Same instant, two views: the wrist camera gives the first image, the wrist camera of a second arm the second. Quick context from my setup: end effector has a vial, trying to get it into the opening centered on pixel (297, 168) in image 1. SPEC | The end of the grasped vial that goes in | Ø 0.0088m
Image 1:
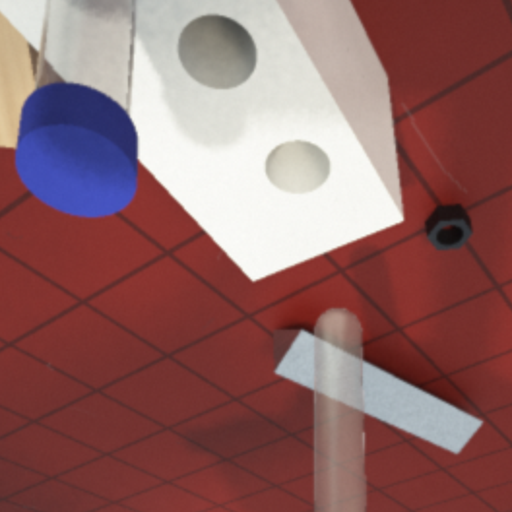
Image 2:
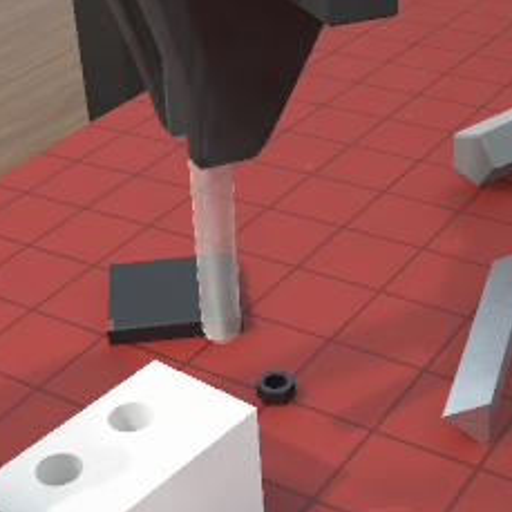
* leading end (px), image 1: (338, 313)
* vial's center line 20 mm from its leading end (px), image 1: (339, 405)
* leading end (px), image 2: (222, 339)
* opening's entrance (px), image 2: (130, 417)
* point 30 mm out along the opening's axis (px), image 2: (113, 305)
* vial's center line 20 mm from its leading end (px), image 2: (217, 266)
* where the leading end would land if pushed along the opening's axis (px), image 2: (225, 371)
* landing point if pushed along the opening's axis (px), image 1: (335, 273)
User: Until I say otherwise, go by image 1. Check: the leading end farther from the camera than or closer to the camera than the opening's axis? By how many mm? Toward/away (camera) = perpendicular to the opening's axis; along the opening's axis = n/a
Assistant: 26 mm farther
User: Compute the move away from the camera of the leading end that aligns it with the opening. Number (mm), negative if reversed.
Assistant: -26
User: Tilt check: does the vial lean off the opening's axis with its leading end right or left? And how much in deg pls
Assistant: 3 deg right
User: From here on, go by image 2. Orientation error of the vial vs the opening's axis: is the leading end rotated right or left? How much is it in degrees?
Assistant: 1 deg left
